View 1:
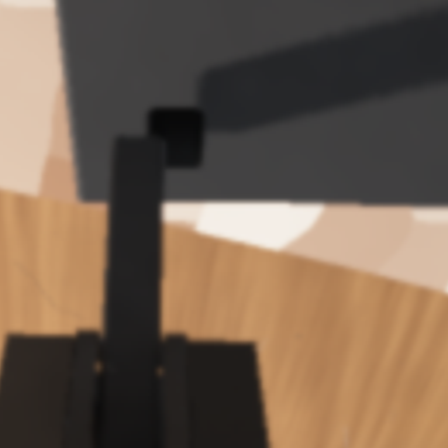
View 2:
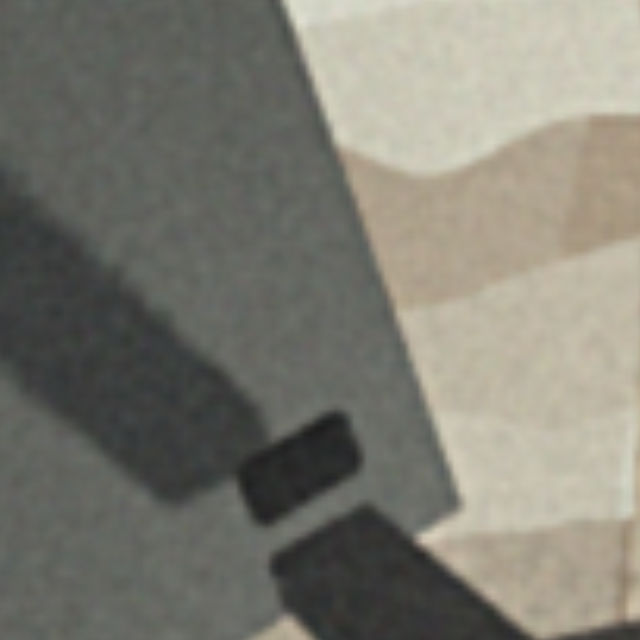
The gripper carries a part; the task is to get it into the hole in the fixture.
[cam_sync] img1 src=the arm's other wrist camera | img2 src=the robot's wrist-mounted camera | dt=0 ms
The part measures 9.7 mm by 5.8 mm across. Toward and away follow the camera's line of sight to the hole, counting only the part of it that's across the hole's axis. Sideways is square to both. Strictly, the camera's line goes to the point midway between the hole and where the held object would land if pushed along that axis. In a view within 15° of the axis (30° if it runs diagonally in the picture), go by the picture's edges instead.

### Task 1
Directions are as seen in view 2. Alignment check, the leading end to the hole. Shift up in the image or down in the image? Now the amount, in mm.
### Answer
up, 3.5 mm

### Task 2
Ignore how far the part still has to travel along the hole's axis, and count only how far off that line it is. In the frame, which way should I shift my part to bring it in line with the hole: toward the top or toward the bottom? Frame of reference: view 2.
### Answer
top

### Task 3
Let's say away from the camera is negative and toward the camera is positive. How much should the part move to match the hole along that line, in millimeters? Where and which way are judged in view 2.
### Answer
+3.0 mm

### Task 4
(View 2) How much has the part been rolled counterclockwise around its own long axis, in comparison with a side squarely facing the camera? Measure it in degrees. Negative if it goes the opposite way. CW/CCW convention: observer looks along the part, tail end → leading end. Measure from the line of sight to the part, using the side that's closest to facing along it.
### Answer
-24

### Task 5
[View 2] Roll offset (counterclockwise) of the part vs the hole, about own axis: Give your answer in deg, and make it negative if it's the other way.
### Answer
-3

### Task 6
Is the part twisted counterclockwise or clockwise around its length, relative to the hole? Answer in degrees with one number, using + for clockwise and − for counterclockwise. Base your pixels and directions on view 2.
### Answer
+3

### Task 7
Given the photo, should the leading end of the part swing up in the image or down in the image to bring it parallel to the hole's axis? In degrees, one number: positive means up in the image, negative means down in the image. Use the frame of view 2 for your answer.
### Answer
+1
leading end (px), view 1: (137, 165)
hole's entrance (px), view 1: (175, 138)
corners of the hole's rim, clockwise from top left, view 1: (145, 106), (204, 106), (204, 169), (148, 169)
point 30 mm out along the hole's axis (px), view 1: (171, 357)
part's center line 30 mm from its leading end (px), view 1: (129, 399)
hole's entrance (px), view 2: (300, 468)
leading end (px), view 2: (329, 557)
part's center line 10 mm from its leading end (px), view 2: (394, 617)
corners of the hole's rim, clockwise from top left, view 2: (229, 468), (343, 401), (368, 468), (257, 535)
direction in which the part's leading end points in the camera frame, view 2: [-0.41, -0.28, 0.87]
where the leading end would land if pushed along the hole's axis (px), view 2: (293, 523)
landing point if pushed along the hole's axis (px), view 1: (139, 125)

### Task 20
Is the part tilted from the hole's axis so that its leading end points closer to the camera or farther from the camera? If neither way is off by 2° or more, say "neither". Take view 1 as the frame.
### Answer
neither
